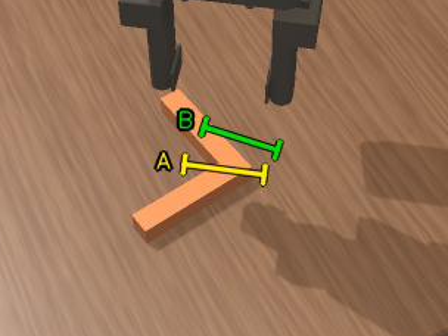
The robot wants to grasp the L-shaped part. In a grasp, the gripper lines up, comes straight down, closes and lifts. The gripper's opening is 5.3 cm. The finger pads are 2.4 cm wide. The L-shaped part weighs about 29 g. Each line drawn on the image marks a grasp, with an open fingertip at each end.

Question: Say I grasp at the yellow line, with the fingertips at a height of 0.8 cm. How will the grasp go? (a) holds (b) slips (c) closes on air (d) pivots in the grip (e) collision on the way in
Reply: a
